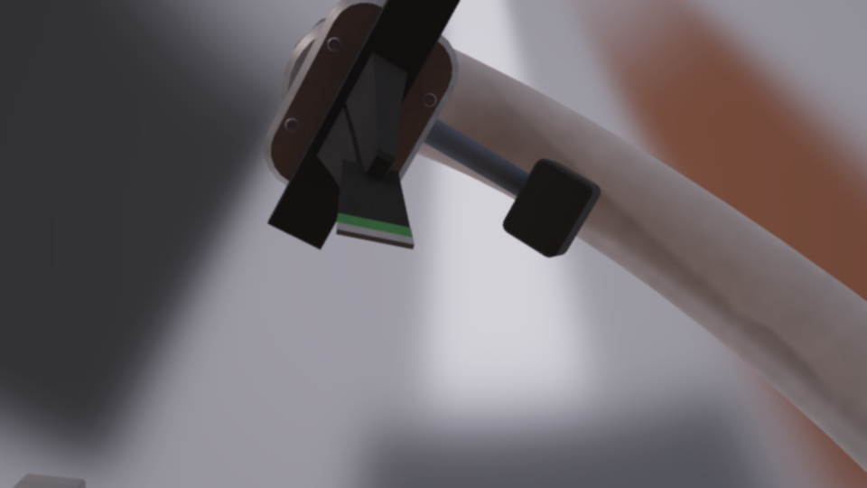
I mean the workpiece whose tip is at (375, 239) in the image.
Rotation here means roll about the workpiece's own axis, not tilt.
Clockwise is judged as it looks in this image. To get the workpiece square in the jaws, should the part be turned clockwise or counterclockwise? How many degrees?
clockwise, 17°

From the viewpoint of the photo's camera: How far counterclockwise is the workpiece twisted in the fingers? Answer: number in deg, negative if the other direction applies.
17

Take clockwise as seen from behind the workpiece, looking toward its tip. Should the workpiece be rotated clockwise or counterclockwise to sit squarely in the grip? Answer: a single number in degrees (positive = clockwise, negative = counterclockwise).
-17

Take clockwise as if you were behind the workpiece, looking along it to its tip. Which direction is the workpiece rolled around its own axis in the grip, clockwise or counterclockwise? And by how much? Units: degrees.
clockwise, 17°
